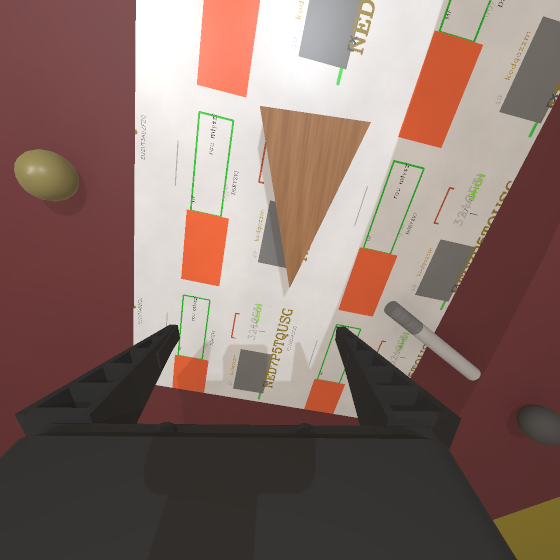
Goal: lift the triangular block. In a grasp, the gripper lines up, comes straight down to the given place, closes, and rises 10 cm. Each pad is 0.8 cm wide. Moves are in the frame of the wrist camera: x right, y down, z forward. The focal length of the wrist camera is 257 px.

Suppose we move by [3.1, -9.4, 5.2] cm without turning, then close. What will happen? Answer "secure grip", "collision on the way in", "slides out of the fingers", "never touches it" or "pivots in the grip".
never touches it
